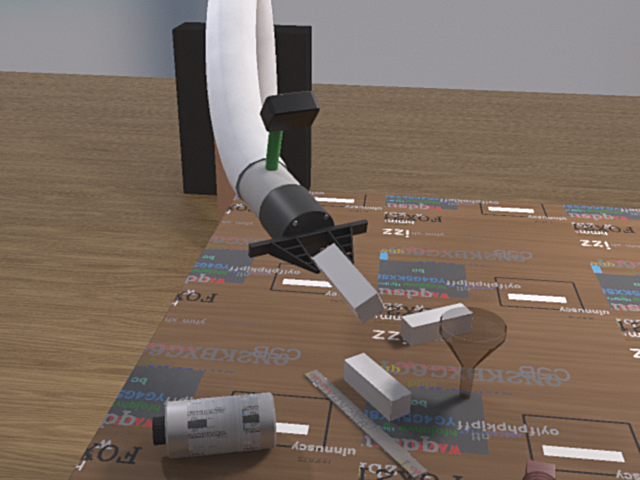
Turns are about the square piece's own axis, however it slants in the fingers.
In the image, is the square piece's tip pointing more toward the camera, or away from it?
Toward
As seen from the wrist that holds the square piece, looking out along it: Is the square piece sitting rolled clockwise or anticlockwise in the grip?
Clockwise
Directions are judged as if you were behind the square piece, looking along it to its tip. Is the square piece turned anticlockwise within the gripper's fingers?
No
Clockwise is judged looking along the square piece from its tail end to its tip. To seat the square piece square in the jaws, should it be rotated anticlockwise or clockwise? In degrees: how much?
28.0° anticlockwise
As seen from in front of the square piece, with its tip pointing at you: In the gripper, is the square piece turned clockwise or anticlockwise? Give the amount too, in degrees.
28.0° anticlockwise
